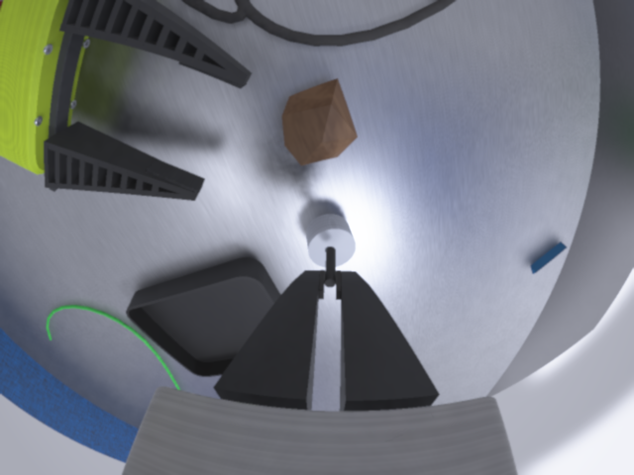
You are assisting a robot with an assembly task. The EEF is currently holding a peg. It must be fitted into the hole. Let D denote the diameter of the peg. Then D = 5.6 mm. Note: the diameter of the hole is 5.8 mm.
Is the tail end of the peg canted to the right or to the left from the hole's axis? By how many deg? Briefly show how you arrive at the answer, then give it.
Leading end at (330, 250)
20 mm back along its center line: (330, 271)
If it were straight, that would be at (336, 273)
The difference has a component of 5.6 px to the left
At about 1.9 px/mm, that's 5.6 / 1.9 = 2.9 mm
Its tail end leans asin(2.9 / 20) = 8° that way, so its leading end points to the right
=> Left, 8°

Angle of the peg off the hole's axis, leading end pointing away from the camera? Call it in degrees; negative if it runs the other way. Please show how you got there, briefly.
If it were straight, the peg would be seen about 39° from end-on
It's seen about 34° from end-on
Its tail end leans 39 - 34 = 5° nearer to the camera, so its leading end points further from the camera
=> +5

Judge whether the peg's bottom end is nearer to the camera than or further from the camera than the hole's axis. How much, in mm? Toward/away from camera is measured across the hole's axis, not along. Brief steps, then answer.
Leading end at (330, 250), hole at (329, 249)
Gap along the axis ≈ 6.8 mm
Pushed straight in, it lands at (329, 243)
Its miss has a component of 6.2 px nearer to the camera
Scale that way ≈ 1.29 px/mm
Offset = 6.2 / 1.29 = 4.8 mm
=> Nearer, 4.8 mm
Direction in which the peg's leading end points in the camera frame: [0.06, -0.50, 0.86]
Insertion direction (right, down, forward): [-0.11, -0.55, 0.83]
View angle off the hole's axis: 38°
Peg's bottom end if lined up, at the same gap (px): (331, 256)
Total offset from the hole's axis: 4.8 mm
